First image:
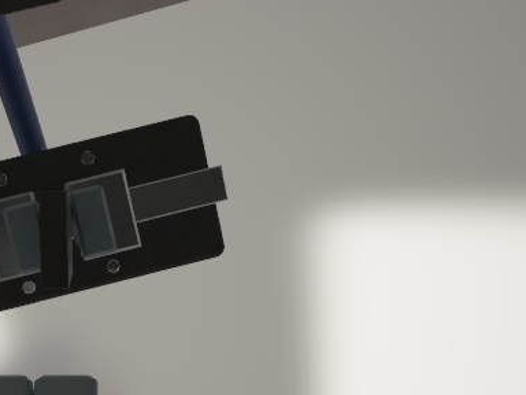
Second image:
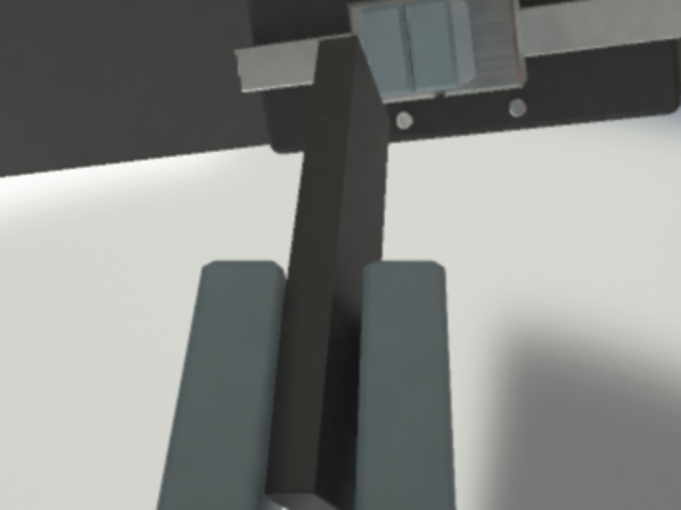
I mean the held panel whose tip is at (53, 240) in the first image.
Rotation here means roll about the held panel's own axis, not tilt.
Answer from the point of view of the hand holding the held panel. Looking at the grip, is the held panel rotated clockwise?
No

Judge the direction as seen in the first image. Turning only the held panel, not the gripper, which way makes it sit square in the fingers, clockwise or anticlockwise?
Anticlockwise

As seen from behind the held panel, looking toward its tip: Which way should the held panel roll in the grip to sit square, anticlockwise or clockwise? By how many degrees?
12.9 degrees clockwise

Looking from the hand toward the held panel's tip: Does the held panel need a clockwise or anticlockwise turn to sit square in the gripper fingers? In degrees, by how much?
12.9 degrees clockwise
